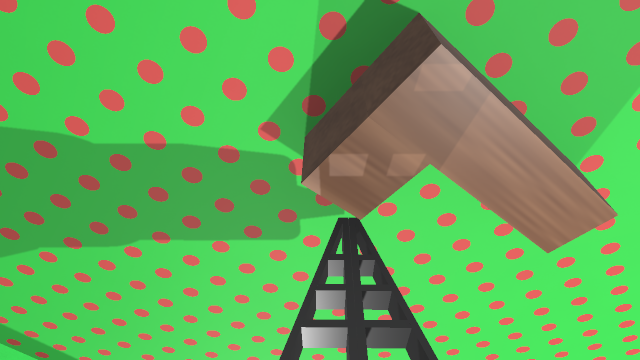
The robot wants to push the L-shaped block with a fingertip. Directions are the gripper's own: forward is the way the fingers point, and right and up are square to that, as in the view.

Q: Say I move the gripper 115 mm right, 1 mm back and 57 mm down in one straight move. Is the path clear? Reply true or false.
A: true
